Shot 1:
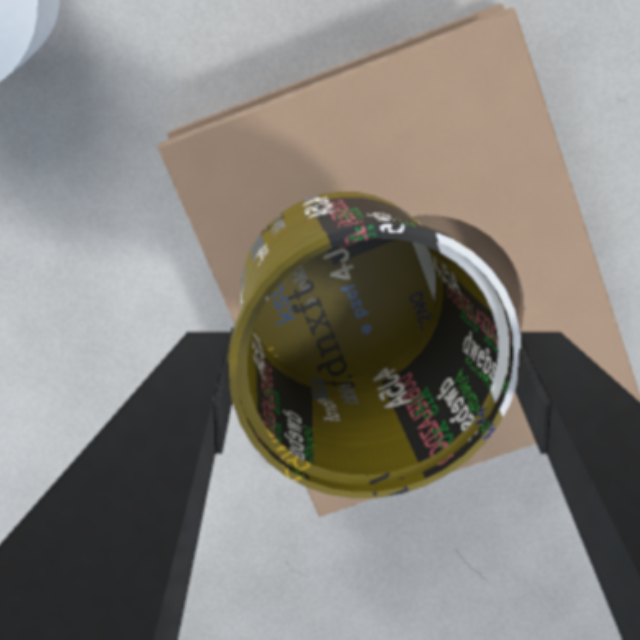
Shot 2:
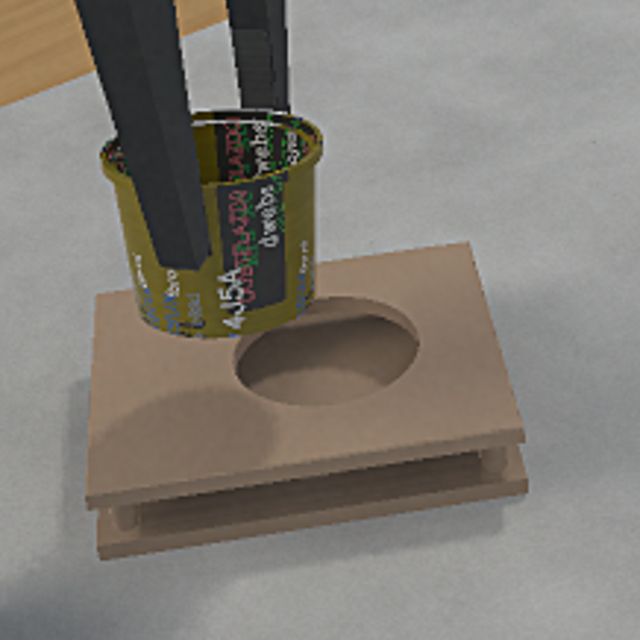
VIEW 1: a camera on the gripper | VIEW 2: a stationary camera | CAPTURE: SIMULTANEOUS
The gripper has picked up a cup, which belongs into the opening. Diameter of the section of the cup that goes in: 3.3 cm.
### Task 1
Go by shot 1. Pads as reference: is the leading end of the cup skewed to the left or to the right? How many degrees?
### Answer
Left, 8 degrees
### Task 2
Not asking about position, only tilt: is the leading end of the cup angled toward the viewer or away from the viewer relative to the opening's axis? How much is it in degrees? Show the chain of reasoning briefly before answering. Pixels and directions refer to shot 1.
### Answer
If it were straight, the cup would be seen about 19° from end-on
It's seen about 22° from end-on
Its back end leans 22 - 19 = 3° away from the viewer, so its leading end points toward the viewer
Answer: Toward, 3 degrees
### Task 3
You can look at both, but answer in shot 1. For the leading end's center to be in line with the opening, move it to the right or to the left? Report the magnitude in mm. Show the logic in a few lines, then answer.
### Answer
Leading end at (341, 289), opening at (424, 311)
Gap along the axis ≈ 22.1 mm
Pushed straight in, it lands at (339, 249)
Its miss has a component of 73.4 px to the left
Scale that way ≈ 5.4 px/mm
Offset = 73.4 / 5.4 = 13.6 mm
Answer: Right, 13.6 mm
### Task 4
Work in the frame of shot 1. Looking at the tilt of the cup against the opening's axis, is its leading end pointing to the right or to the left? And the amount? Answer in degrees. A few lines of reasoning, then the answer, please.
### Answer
Leading end at (341, 289)
30 mm back along its center line: (377, 365)
If it were straight, that would be at (344, 364)
The difference has a component of 31.4 px to the right
At about 7.47 px/mm, that's 31.4 / 7.47 = 4.2 mm
Its back end leans asin(4.2 / 30) = 8° that way, so its leading end points to the left
Answer: Left, 8 degrees
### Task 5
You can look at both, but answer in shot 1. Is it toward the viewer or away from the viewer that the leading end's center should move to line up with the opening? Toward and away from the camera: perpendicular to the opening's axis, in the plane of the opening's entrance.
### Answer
Away
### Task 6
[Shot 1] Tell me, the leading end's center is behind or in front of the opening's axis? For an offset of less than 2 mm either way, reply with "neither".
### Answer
In front
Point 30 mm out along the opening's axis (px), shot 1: (442, 378)
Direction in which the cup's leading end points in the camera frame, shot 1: [-0.14, -0.28, 0.95]
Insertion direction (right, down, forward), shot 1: [0.00, -0.27, 0.96]
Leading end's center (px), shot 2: (227, 298)
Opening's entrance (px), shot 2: (326, 348)
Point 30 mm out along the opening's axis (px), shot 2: (308, 220)
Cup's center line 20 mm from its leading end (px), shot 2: (217, 199)
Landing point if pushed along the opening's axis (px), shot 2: (243, 392)
